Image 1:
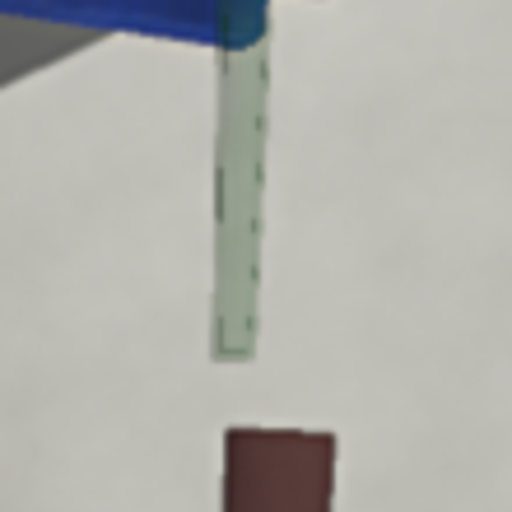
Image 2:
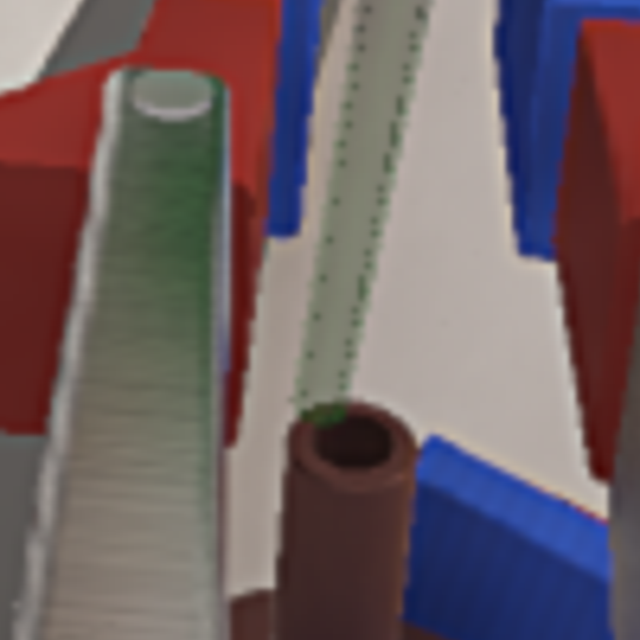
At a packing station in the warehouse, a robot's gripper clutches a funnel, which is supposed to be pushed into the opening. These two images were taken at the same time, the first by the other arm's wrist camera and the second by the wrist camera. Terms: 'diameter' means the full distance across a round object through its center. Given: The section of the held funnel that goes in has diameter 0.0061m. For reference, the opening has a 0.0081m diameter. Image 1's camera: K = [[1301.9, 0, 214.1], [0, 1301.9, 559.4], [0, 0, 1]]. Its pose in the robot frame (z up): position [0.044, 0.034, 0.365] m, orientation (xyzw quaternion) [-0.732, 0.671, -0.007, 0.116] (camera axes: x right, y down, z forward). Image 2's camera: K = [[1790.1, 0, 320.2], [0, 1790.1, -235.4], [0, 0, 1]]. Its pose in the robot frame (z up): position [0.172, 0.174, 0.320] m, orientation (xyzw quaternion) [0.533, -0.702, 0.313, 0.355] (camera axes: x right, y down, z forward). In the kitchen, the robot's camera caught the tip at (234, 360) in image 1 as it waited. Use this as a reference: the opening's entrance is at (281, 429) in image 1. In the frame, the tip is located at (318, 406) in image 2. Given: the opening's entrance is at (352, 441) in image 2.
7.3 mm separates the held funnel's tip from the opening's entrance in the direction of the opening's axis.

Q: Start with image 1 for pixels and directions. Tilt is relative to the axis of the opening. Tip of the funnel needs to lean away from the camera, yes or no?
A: No
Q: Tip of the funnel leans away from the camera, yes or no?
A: Yes
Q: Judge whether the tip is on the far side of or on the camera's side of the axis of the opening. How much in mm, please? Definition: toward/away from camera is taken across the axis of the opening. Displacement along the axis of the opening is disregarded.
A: far side, 1.5 mm
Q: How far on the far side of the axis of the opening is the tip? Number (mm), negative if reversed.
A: 1.5
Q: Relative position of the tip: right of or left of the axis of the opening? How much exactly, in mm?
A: left, 5.7 mm
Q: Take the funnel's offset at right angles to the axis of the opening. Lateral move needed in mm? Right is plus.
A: 5.7 mm
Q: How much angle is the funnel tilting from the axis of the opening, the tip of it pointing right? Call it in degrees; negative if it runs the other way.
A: 1
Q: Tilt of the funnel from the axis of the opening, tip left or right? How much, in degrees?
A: right, 1 deg
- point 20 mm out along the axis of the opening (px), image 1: (292, 244)
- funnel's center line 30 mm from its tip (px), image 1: (242, 75)
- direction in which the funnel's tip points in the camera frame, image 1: [-0.03, 0.98, 0.22]
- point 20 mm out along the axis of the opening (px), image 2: (369, 258)
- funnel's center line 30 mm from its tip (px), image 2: (371, 125)
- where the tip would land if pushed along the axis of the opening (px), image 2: (313, 472)
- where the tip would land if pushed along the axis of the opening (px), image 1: (230, 426)
